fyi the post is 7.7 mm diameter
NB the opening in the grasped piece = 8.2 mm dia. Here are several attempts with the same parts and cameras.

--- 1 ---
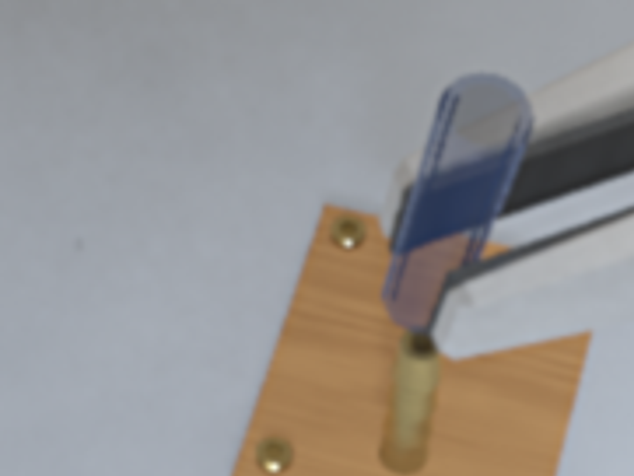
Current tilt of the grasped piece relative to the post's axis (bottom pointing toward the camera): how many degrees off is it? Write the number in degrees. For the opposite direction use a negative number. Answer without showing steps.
-9

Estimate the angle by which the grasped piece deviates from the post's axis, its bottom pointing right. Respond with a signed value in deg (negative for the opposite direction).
-5

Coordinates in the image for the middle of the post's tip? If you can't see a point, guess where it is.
[421, 342]

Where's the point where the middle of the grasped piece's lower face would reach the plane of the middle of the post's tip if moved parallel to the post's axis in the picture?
[415, 335]

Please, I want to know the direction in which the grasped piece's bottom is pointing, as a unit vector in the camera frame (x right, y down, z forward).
[-0.04, 0.29, 0.96]

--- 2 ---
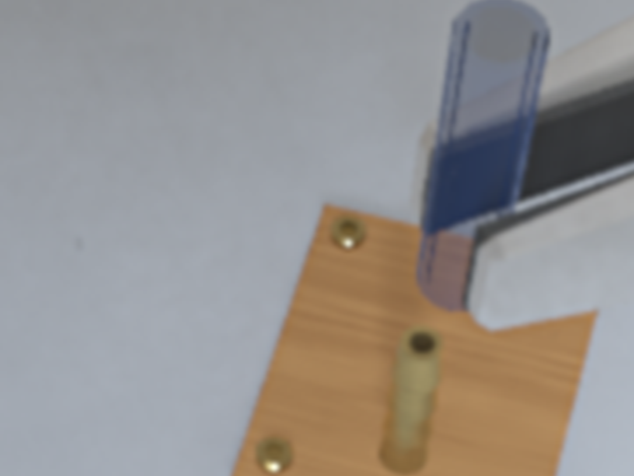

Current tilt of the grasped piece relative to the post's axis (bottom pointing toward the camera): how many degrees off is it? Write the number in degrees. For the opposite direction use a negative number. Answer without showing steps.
-2

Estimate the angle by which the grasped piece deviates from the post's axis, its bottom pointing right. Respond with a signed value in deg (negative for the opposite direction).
0

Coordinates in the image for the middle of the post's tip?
[421, 342]

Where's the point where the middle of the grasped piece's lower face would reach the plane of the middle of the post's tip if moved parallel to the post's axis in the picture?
[444, 347]

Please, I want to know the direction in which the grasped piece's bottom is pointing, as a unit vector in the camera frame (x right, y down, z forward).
[0.02, 0.43, 0.90]

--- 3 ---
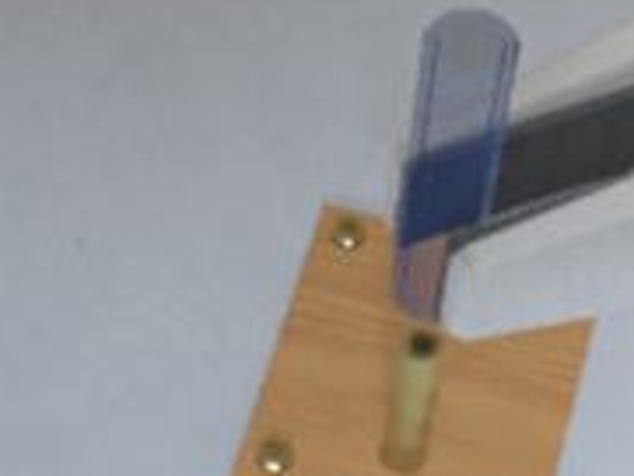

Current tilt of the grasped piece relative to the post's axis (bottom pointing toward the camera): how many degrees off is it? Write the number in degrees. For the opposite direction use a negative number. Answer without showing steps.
0

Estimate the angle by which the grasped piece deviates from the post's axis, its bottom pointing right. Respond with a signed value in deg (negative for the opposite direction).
0

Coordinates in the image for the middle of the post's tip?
[421, 342]

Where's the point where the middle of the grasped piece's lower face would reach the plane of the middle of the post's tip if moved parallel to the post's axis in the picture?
[421, 342]

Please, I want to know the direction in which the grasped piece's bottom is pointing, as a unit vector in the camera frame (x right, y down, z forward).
[0.01, 0.45, 0.89]

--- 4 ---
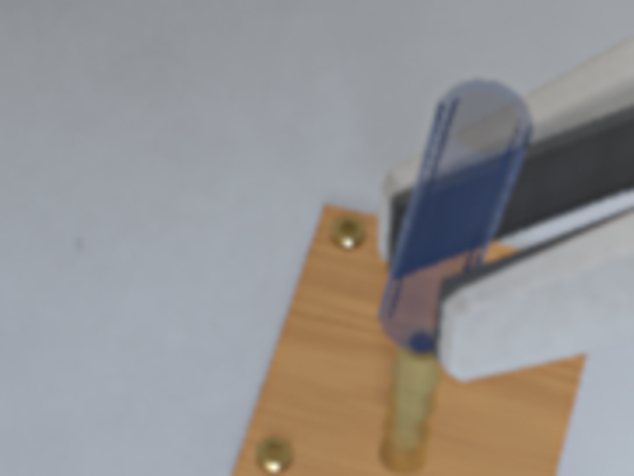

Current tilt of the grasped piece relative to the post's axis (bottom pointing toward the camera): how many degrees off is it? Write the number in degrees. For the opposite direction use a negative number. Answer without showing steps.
-7

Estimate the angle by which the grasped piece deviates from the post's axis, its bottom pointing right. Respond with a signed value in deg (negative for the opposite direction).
-5

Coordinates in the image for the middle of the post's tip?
[421, 342]

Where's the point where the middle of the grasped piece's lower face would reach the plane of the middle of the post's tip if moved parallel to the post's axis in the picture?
[412, 360]

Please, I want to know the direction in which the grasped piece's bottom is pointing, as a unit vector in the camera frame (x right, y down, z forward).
[-0.05, 0.33, 0.94]

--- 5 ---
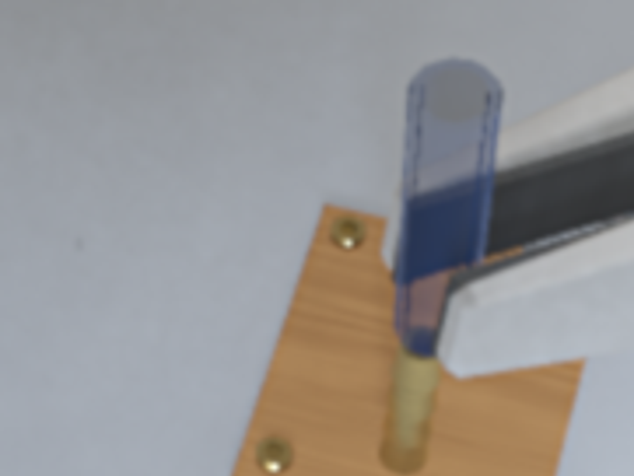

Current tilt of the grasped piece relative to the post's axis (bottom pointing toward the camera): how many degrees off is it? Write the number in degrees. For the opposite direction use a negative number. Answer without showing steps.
-2

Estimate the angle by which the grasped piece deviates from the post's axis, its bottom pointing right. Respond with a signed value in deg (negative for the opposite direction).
+3

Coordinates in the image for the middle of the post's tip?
[421, 342]

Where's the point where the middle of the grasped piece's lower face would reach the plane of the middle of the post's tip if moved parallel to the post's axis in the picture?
[429, 349]

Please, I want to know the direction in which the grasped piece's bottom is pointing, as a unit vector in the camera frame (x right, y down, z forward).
[0.06, 0.44, 0.90]

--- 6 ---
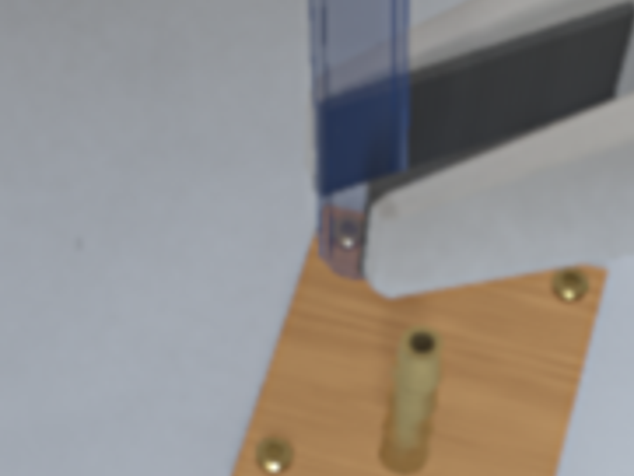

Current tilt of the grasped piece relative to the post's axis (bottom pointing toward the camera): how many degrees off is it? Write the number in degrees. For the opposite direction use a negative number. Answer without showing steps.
+3

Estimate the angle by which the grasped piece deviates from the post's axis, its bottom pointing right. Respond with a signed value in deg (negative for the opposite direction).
+5

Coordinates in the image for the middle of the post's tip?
[421, 342]

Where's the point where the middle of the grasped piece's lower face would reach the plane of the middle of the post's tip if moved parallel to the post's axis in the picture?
[348, 370]

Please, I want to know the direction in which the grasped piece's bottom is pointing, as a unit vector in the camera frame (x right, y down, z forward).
[0.08, 0.51, 0.86]
